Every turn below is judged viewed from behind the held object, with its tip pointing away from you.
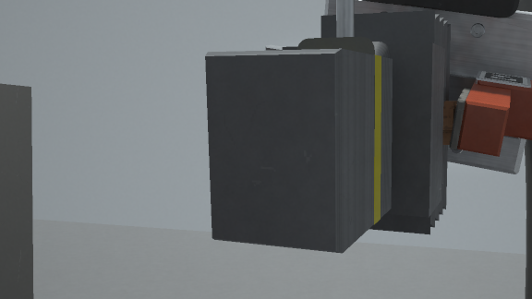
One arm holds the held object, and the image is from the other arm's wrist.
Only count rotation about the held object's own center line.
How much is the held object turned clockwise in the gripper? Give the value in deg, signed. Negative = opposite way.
9
